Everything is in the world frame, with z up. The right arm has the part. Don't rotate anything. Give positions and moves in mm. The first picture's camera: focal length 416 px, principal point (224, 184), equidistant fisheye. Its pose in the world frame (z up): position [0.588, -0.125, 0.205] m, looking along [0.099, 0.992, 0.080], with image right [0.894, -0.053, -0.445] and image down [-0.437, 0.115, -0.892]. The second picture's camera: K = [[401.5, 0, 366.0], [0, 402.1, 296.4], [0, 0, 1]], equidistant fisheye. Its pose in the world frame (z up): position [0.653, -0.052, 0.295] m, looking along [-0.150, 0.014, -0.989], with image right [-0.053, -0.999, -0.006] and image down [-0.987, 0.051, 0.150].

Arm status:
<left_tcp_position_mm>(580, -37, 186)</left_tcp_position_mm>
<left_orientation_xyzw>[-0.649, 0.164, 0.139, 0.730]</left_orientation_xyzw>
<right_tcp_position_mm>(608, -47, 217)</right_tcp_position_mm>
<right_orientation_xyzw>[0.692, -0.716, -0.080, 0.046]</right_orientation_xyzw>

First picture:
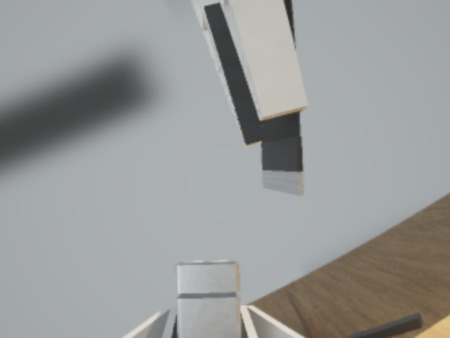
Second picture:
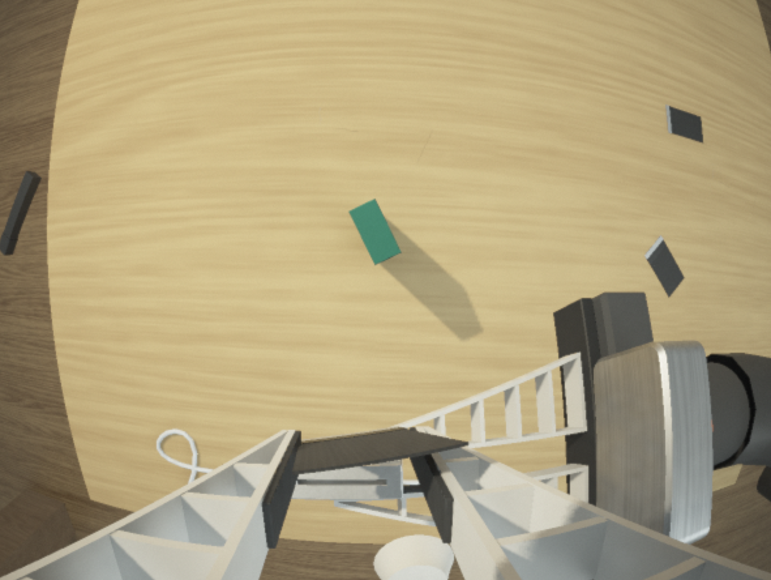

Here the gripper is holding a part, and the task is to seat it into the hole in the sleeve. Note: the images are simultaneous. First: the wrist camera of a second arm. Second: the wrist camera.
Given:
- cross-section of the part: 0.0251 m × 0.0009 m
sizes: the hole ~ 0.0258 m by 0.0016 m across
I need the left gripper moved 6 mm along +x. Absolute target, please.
(586, -37, 186)
